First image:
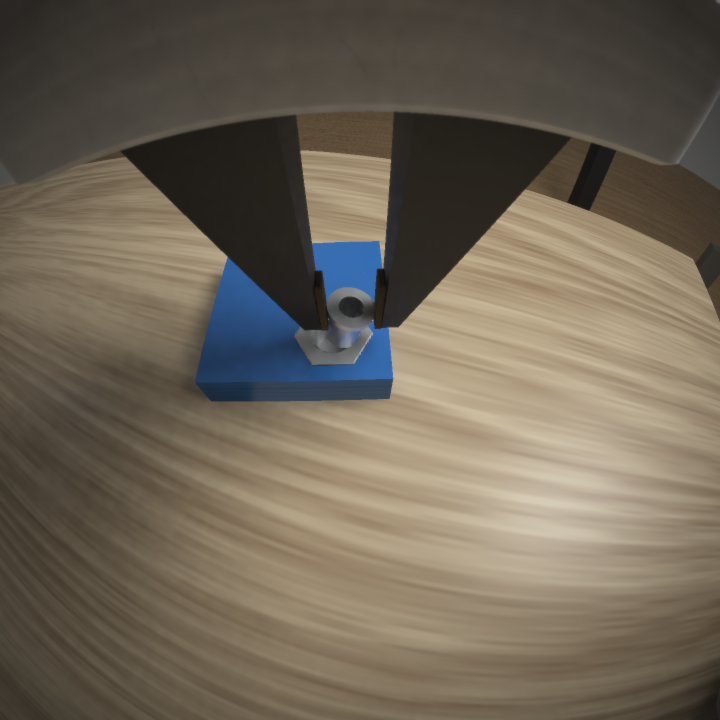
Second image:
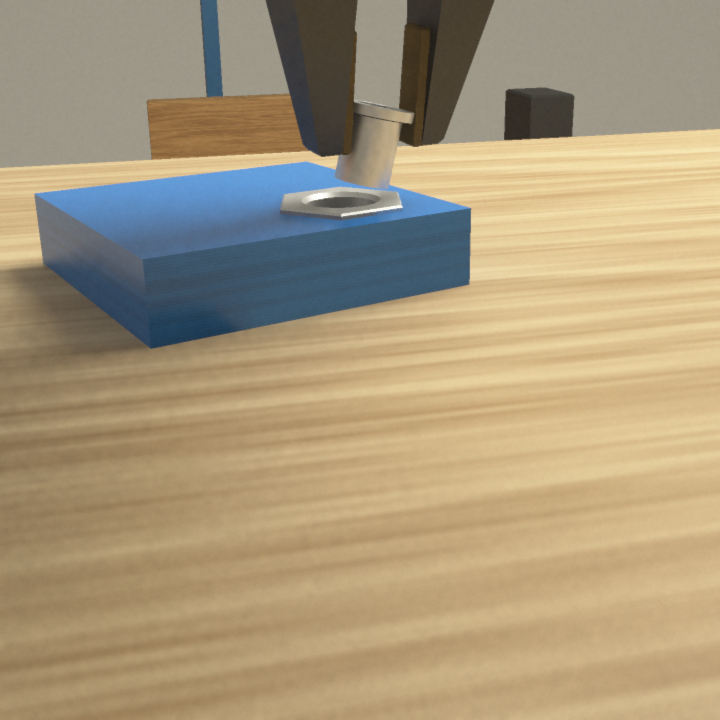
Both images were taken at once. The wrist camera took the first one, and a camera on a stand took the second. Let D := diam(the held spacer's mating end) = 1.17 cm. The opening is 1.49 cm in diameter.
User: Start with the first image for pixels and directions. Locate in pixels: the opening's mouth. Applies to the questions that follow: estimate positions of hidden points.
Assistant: (333, 333)

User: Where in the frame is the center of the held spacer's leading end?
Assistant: (342, 333)

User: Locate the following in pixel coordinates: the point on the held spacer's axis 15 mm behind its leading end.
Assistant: (350, 308)

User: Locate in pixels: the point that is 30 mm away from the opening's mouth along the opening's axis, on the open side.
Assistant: (326, 275)

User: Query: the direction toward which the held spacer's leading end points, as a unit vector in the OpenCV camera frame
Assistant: [-0.21, 0.47, 0.86]

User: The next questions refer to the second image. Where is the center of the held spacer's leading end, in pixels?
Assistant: (361, 182)

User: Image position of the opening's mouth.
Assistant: (340, 199)

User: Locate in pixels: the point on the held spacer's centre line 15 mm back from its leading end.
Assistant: (376, 110)

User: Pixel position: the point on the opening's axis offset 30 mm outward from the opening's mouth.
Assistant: (337, 52)

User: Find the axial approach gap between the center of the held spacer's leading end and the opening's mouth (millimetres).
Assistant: 4 mm

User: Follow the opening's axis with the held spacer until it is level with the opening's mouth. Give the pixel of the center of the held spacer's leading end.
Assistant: (361, 199)

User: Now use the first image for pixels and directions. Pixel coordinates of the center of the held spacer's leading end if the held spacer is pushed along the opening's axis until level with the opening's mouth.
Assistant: (342, 339)

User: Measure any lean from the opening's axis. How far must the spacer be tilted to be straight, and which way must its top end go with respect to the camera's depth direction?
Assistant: 4 degrees, top end away from the camera

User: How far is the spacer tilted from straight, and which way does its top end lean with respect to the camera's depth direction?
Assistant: 4 degrees, top end toward the camera

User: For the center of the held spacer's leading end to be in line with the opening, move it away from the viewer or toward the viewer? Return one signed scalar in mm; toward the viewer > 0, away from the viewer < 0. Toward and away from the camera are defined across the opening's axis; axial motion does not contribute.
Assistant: -3

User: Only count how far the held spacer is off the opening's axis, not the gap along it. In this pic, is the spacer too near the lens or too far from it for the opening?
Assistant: Too near

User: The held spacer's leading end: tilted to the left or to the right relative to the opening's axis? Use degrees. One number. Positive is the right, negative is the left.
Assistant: -12

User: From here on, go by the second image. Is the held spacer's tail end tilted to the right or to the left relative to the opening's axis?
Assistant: Right

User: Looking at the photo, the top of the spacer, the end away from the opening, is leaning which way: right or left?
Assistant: right
